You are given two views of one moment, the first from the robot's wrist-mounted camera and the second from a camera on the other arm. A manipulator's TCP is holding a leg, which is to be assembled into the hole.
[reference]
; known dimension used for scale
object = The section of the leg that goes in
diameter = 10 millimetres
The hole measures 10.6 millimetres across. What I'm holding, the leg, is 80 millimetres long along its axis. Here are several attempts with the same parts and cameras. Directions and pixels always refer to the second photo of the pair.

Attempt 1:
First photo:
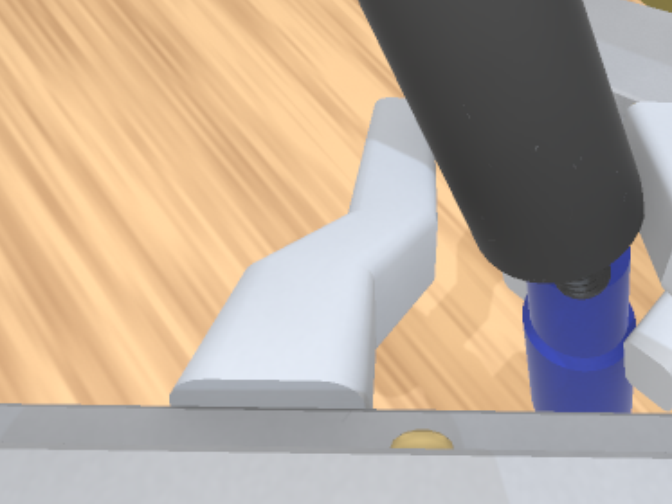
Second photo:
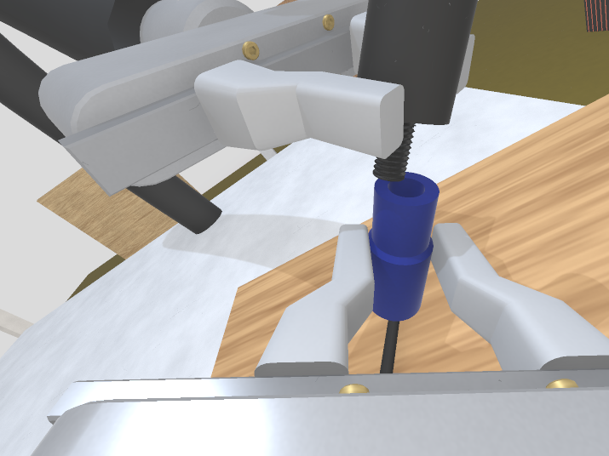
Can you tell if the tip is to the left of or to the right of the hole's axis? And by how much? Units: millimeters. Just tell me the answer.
6 mm left

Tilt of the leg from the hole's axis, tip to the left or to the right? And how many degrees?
5.3° left

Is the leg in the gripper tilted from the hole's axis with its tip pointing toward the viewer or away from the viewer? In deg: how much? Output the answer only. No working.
11.8° toward
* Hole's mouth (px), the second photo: [406, 187]

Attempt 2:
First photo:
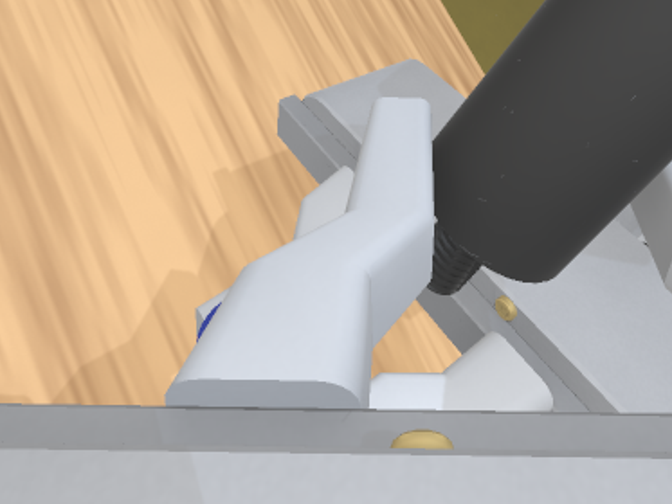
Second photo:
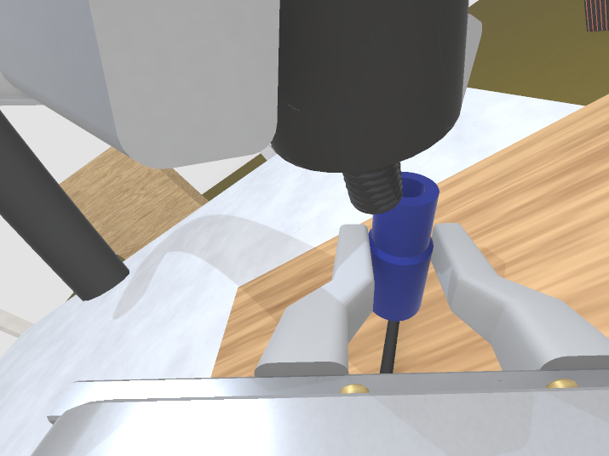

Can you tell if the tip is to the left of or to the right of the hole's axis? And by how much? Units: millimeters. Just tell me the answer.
7 mm left

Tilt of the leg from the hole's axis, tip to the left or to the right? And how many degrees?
8.3° right

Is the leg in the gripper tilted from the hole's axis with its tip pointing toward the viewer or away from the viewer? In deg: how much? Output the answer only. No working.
14.3° away
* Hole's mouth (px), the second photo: [406, 187]

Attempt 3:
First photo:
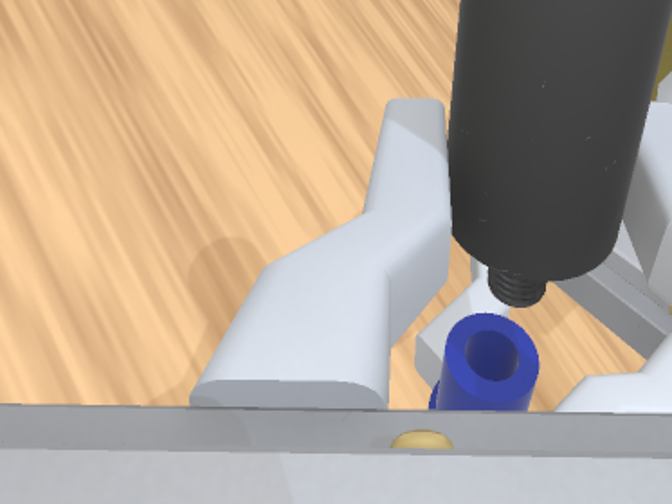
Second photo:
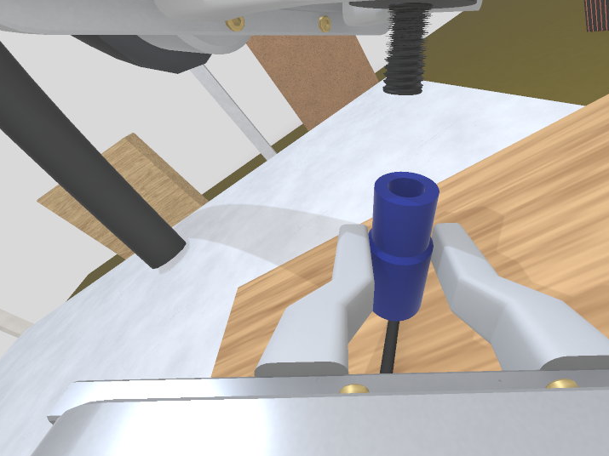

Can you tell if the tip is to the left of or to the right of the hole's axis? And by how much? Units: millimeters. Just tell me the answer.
4 mm left

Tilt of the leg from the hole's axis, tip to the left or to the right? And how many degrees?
0.0°

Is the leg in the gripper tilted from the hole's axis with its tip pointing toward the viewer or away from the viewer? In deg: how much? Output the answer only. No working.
3.7° toward
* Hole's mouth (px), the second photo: [406, 187]

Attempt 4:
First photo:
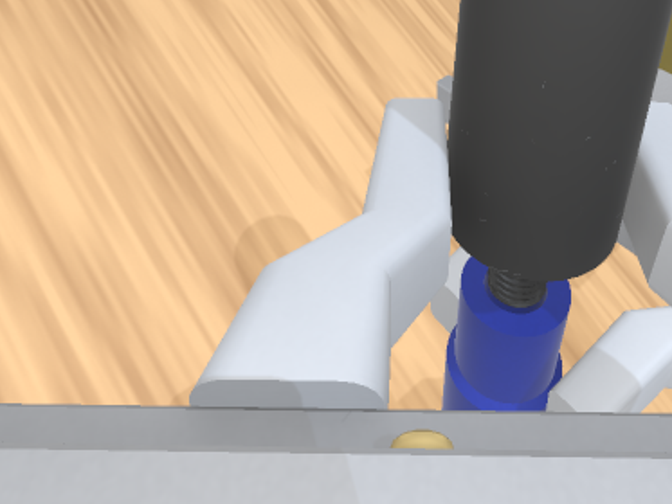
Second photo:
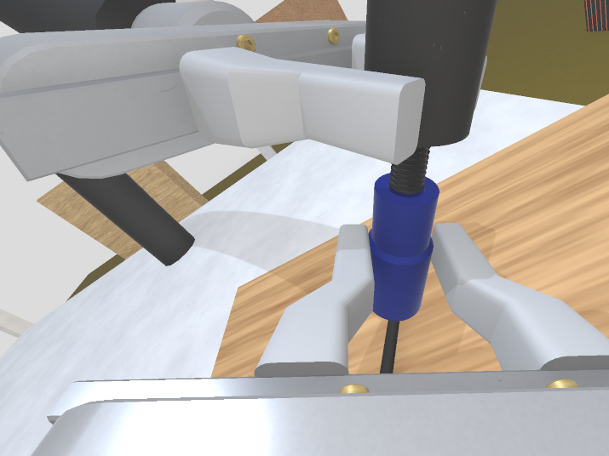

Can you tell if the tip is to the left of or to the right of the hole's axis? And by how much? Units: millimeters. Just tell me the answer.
0 mm

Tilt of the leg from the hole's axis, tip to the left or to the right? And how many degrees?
0.0°

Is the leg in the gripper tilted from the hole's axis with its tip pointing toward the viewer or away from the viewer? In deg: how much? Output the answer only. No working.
0.0°
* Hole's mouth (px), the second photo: [406, 187]
